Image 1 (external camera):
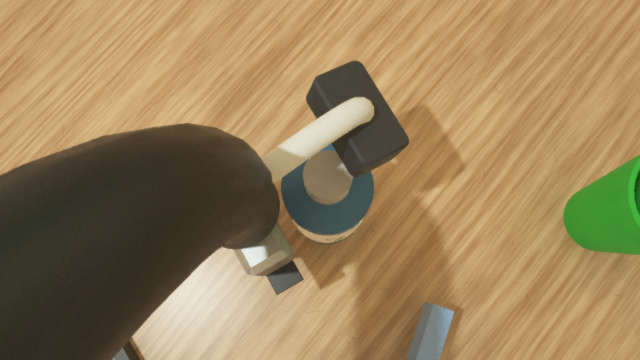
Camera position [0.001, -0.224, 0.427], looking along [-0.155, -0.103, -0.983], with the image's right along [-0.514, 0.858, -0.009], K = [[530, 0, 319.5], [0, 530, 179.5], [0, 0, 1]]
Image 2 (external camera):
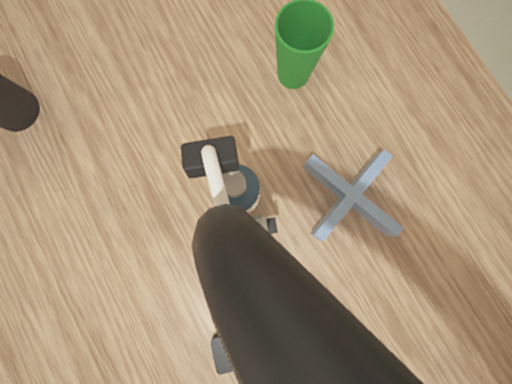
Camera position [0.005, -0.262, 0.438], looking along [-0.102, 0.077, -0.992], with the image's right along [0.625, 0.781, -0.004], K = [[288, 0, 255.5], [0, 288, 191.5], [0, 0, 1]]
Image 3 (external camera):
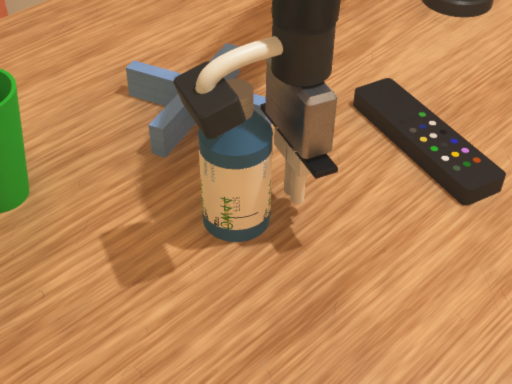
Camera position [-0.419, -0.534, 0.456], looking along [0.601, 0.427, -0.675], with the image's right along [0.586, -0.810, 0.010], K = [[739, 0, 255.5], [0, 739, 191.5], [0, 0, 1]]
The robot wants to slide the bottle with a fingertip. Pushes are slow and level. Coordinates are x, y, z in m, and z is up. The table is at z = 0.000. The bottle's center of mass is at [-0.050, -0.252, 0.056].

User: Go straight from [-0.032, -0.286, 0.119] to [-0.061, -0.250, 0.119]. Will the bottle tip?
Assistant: Yes
